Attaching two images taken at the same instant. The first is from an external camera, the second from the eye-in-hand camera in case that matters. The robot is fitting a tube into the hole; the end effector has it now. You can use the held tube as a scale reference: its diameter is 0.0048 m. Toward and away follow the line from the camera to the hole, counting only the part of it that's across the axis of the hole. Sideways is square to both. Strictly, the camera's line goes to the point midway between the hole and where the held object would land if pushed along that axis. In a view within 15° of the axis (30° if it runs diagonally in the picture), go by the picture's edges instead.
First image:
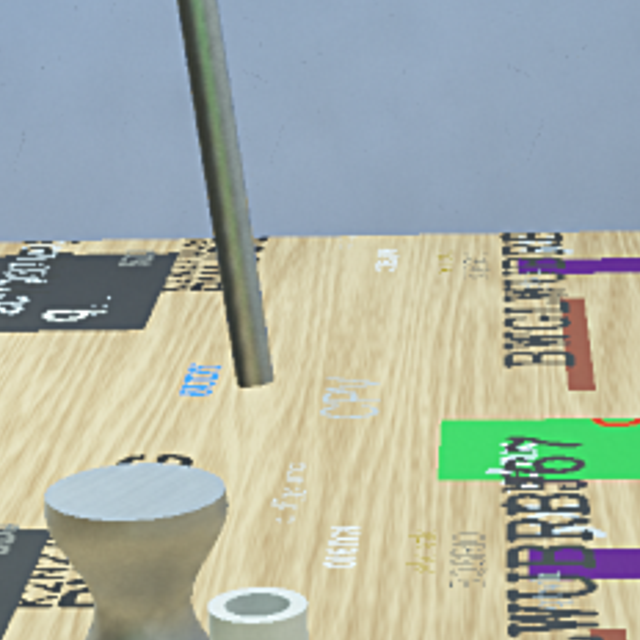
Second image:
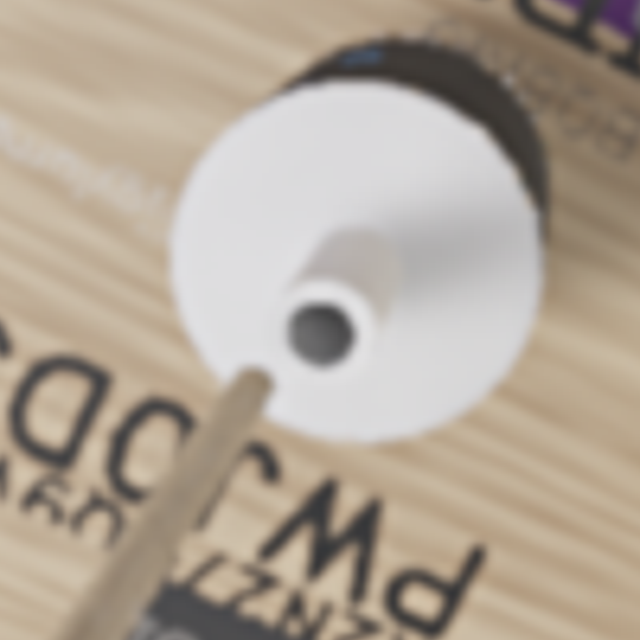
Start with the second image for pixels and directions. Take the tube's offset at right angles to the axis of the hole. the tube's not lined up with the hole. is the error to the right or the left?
to the left

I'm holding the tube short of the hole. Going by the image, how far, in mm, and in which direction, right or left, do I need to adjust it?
4 mm, right

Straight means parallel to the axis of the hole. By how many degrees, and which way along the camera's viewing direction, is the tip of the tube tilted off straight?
6° toward the camera
